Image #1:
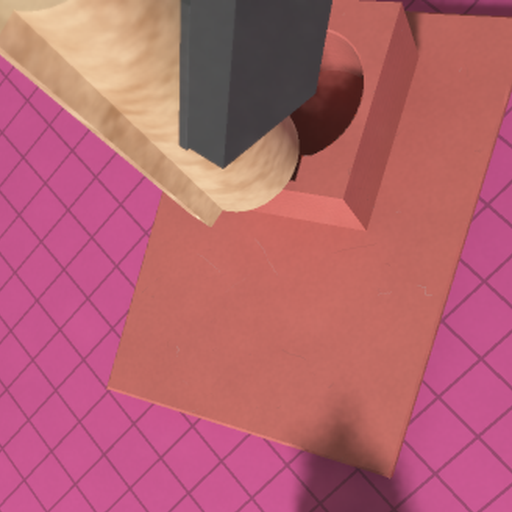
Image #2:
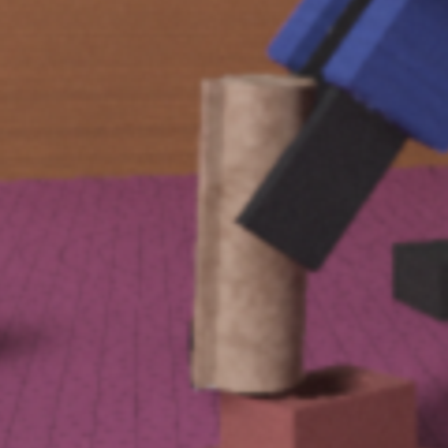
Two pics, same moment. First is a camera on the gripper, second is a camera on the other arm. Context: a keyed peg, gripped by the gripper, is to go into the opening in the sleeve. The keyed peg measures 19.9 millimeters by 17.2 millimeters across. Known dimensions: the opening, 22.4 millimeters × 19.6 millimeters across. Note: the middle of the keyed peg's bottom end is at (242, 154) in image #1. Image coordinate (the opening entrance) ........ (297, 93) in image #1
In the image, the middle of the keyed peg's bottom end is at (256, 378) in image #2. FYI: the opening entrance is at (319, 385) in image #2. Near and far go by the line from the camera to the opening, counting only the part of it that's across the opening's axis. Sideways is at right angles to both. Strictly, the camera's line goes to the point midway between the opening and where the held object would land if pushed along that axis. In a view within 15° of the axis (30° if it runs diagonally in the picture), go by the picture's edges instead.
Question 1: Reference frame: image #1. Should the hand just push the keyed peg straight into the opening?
No. Tilt the keyed peg's back end 2° left and 3° to the far side, pivoting on its lower end. Roll it 19° counterclockwise, as seen from its back end. Shift the keyed peg 11.5 mm right and 2.9 mm to the far side. Then push it straight in.
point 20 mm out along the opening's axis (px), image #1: (250, 23)
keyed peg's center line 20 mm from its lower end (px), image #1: (196, 97)
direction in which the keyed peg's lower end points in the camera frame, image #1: [0.37, 0.05, 0.93]
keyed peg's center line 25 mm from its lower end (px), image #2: (261, 247)
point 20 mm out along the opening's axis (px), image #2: (319, 281)
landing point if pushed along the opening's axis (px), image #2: (256, 392)
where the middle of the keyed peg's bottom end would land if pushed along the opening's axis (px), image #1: (248, 161)
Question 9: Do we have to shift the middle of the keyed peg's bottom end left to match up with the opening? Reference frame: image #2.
no
